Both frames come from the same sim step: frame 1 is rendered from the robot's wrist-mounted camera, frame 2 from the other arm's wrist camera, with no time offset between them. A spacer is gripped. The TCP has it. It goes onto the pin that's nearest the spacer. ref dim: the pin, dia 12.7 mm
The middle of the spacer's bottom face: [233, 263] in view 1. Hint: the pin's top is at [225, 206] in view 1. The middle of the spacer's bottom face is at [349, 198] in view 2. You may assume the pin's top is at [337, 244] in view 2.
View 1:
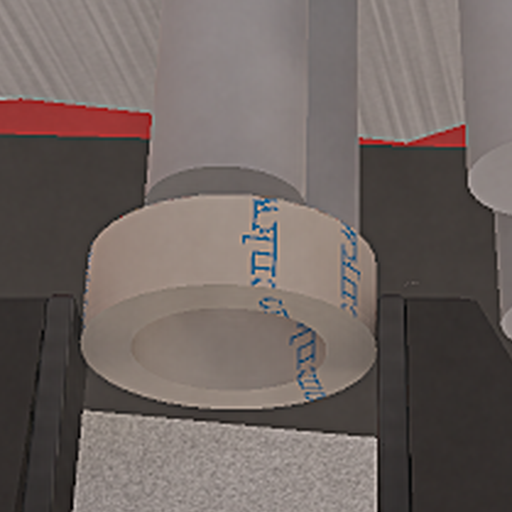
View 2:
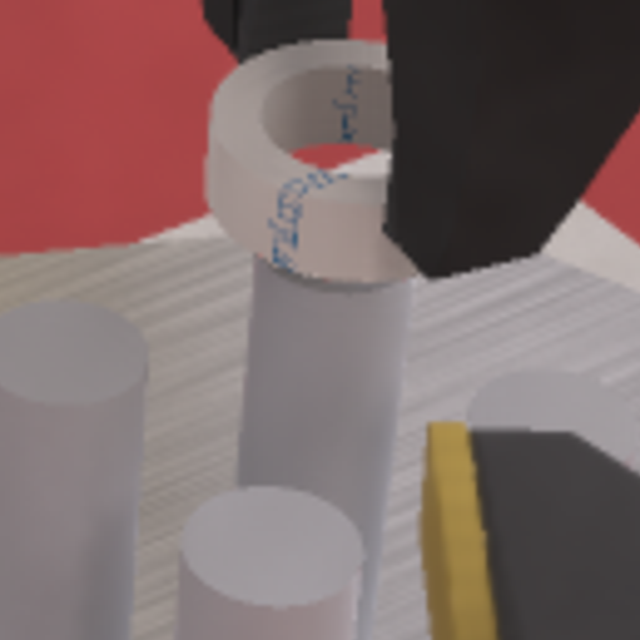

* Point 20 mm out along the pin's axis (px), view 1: [212, 453]
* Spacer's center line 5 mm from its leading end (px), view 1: [230, 323]
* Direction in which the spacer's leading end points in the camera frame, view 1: [0.00, -0.79, 0.62]
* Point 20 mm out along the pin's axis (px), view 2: [360, 26]
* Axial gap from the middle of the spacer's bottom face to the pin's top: 5.0 mm
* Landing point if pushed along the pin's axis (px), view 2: [343, 250]
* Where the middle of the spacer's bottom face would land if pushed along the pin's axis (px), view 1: [235, 206]
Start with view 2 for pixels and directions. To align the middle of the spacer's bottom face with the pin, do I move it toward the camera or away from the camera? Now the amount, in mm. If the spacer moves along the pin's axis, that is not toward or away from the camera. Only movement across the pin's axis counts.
0.7 mm away
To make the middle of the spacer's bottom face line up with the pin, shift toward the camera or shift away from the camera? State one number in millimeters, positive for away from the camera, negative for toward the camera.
0.7
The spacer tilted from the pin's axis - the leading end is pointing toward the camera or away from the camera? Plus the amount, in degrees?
0.1 degrees away
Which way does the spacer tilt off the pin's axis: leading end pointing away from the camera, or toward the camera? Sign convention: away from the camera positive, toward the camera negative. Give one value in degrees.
0.1
